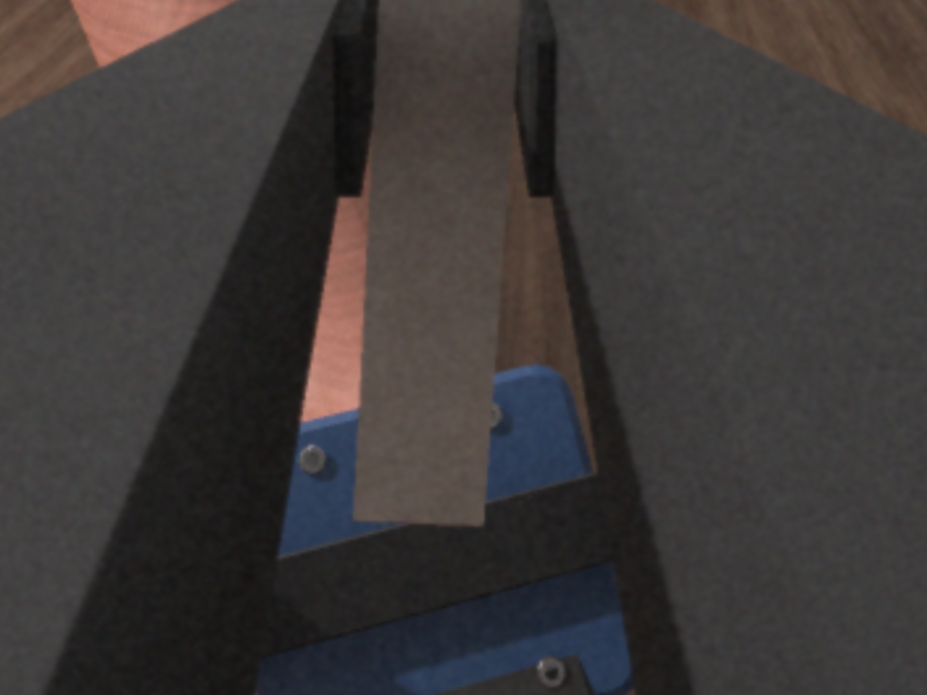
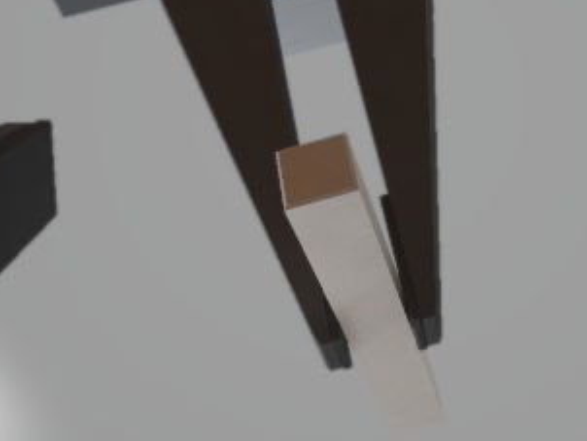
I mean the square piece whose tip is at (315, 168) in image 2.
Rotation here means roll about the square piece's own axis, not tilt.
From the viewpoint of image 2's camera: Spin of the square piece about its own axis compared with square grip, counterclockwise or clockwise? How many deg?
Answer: Clockwise, 1 degree
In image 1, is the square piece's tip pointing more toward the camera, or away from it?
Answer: Away
